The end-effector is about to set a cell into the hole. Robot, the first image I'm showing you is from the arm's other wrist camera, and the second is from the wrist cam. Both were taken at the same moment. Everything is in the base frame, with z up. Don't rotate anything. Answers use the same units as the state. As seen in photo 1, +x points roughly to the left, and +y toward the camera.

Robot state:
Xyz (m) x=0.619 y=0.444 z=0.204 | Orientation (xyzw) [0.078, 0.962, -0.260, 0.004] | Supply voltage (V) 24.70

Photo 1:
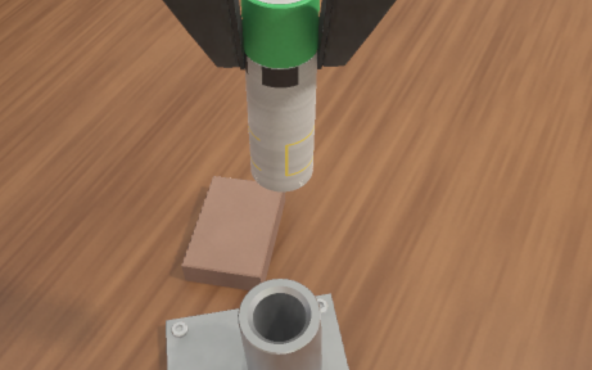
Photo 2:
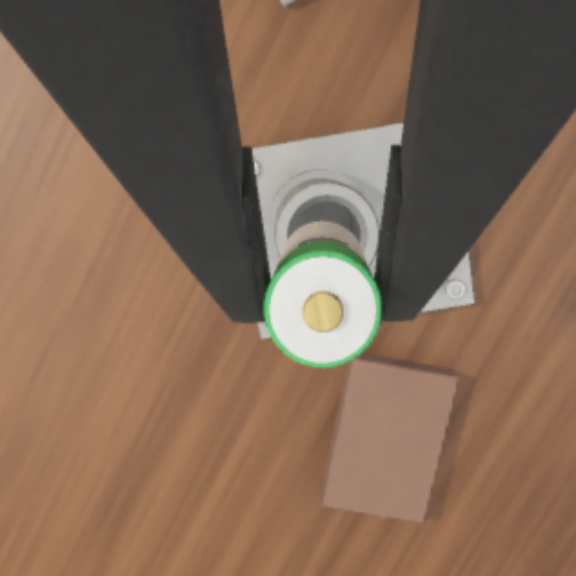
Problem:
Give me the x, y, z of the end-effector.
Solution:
x=0.619 y=0.444 z=0.204

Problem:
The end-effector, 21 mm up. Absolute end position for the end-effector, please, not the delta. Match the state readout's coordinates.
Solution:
x=0.619 y=0.444 z=0.225

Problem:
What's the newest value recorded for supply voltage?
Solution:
24.70 V

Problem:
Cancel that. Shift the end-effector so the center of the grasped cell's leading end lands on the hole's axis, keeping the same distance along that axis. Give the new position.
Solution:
x=0.623 y=0.442 z=0.204
